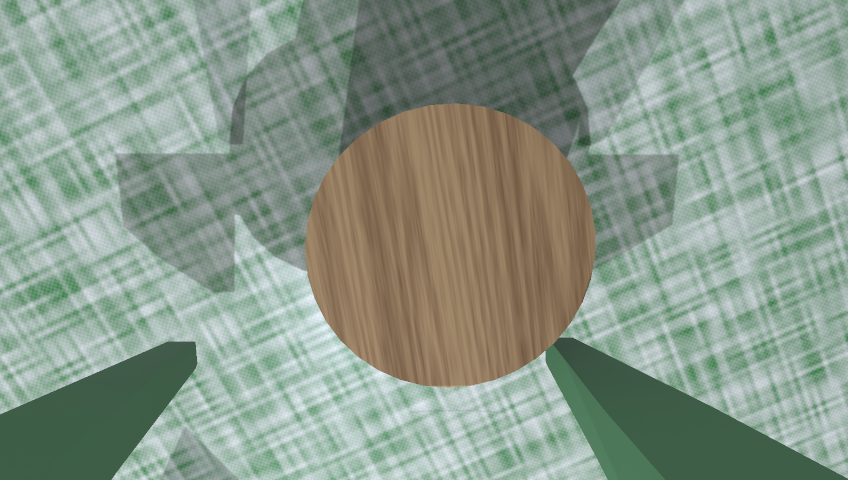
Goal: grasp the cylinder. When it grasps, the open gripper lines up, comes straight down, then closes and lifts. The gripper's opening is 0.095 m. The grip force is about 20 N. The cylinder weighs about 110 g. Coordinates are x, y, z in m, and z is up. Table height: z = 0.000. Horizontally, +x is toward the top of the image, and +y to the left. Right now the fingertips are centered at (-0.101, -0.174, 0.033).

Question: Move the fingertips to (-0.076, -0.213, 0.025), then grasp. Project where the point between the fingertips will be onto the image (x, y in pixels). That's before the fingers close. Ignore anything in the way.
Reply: (512, 253)

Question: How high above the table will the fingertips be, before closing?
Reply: 0.025 m

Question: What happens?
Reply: A finger hits the cylinder on the way in.
